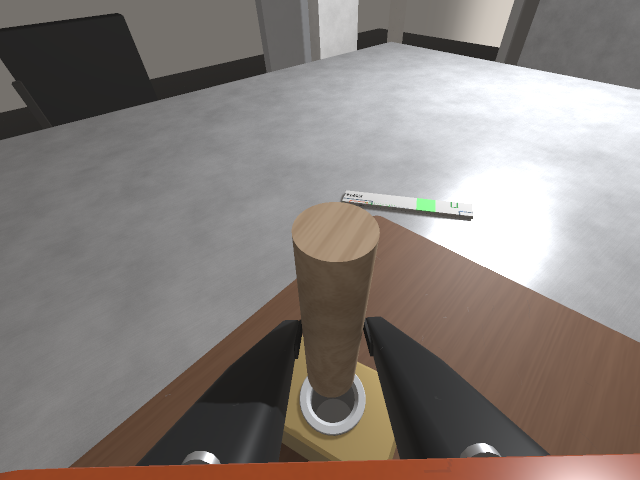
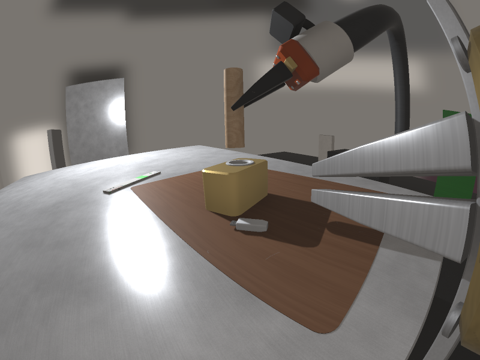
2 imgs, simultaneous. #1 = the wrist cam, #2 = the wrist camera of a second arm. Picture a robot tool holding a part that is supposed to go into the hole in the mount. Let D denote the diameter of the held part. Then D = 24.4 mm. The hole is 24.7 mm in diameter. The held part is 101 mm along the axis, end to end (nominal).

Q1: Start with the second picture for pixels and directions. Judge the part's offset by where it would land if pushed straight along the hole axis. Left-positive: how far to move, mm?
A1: -5 mm

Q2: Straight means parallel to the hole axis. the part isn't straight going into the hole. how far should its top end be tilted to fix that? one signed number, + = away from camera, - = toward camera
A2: -2.2°
